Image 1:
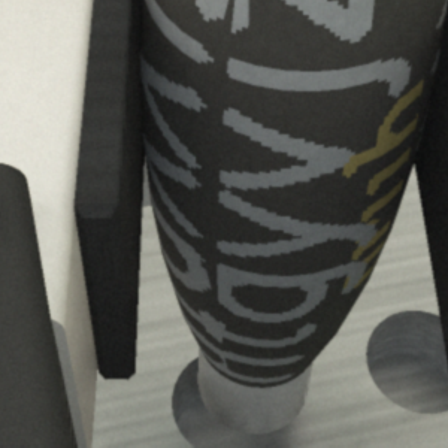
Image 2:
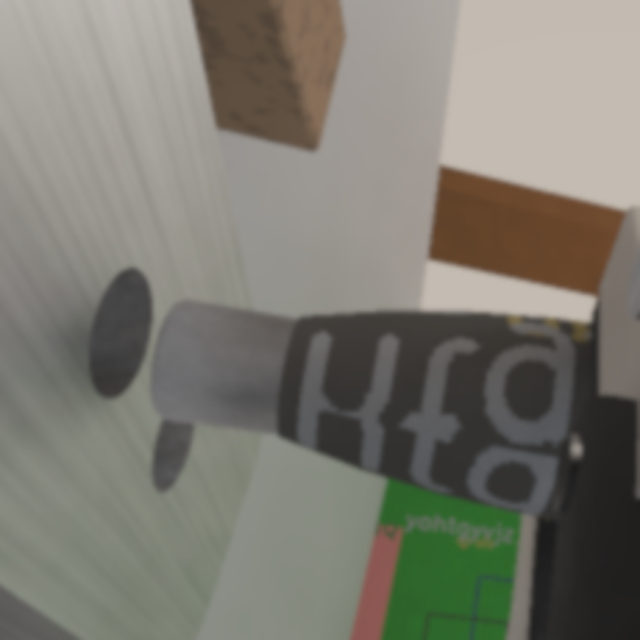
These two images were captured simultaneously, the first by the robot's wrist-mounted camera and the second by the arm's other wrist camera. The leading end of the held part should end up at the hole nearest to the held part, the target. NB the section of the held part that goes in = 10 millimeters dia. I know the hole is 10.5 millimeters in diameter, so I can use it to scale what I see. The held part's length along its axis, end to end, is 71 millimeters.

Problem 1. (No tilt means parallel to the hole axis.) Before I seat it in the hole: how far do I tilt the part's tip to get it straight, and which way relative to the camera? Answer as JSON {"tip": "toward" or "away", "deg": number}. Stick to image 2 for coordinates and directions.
{"tip": "away", "deg": 2}
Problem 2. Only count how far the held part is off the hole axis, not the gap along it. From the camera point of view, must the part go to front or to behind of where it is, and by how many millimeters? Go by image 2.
To front, 1.8 mm
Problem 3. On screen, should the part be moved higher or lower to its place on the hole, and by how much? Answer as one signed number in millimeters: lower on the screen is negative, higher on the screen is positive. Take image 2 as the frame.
+1.3 mm
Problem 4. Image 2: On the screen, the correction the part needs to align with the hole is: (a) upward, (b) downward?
(a) upward
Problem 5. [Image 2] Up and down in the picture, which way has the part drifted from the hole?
Down
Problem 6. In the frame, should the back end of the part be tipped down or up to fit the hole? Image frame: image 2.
down
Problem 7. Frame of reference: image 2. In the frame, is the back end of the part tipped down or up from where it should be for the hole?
up
